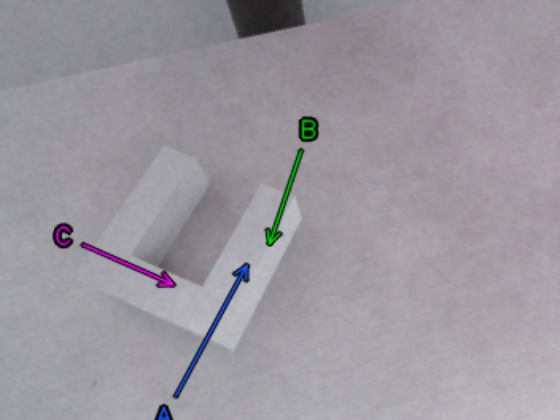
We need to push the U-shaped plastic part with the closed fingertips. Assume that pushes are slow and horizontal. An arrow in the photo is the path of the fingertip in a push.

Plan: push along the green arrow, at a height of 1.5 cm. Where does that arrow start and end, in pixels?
From (301, 150) to (269, 243)

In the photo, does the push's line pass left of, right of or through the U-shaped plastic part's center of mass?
Right of it

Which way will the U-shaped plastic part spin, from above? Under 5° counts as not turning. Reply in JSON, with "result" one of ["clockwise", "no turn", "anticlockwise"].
{"result": "clockwise"}
